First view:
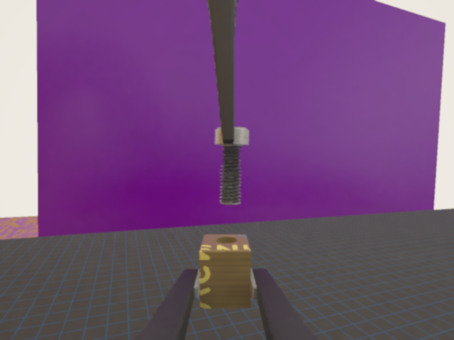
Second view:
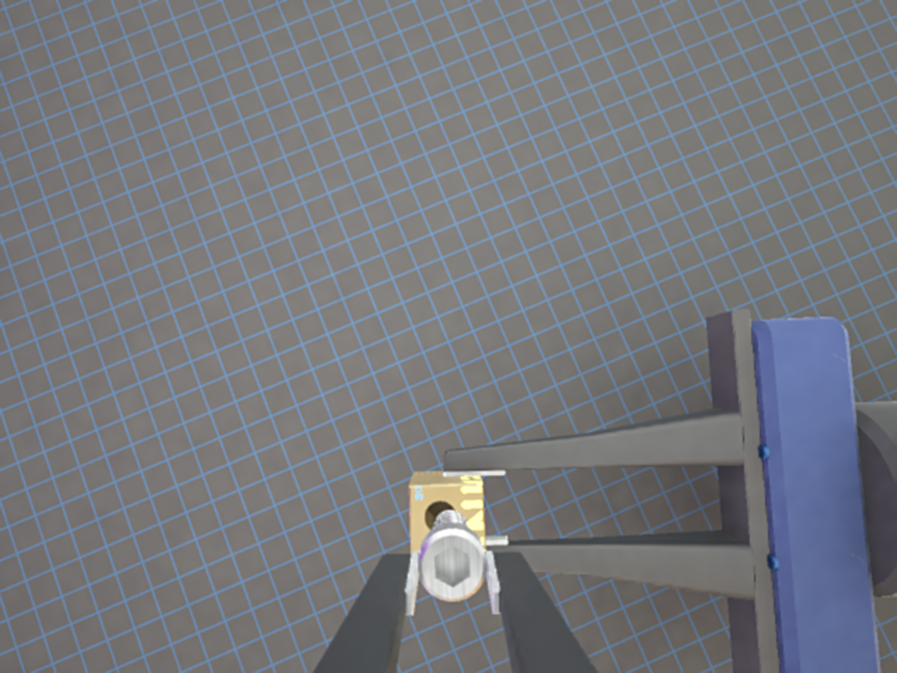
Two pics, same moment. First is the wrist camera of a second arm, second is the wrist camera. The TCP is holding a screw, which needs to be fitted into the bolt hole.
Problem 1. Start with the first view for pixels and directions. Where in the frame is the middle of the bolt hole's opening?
(226, 240)
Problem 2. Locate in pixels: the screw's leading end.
(230, 203)
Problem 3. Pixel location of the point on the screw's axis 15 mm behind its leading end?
(230, 170)
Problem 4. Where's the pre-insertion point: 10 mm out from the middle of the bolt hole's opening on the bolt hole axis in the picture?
(226, 219)
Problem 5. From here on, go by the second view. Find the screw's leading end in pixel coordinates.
(450, 527)
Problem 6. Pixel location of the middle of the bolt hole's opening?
(440, 517)
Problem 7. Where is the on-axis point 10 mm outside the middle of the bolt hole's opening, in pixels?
(439, 526)
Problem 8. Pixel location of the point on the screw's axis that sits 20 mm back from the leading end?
(451, 547)
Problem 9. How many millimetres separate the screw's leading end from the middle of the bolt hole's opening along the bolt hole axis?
18 mm
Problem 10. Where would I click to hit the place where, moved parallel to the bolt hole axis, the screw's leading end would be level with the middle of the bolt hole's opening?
(450, 511)
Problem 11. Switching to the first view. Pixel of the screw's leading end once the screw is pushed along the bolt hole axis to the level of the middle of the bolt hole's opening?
(230, 242)
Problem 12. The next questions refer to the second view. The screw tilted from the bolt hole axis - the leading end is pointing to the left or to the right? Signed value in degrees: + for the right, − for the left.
-0.5
